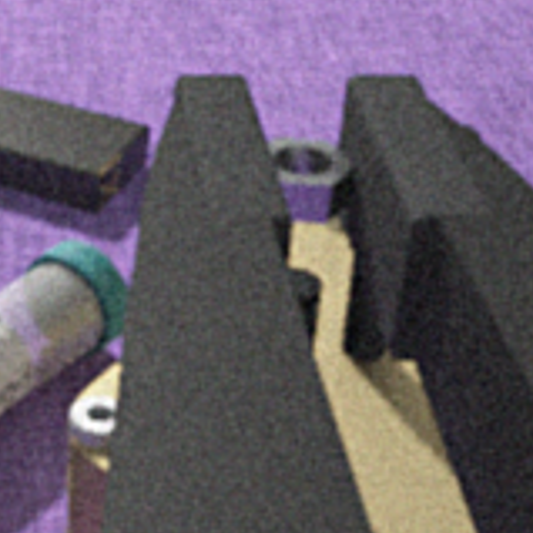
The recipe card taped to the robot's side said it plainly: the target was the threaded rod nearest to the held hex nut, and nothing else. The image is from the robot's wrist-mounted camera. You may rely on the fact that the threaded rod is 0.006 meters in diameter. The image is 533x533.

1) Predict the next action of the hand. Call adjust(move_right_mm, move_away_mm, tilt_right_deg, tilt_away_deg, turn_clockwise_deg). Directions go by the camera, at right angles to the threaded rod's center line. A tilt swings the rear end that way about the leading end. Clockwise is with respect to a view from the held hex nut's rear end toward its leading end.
adjust(0.9, -3.0, 0, 0, 0)
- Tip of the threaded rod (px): (296, 280)
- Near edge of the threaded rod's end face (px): (295, 295)
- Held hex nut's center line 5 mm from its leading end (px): (302, 161)
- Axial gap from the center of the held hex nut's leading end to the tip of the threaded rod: 8 mm
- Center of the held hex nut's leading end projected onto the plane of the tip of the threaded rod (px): (290, 264)
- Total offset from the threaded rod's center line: 3 mm
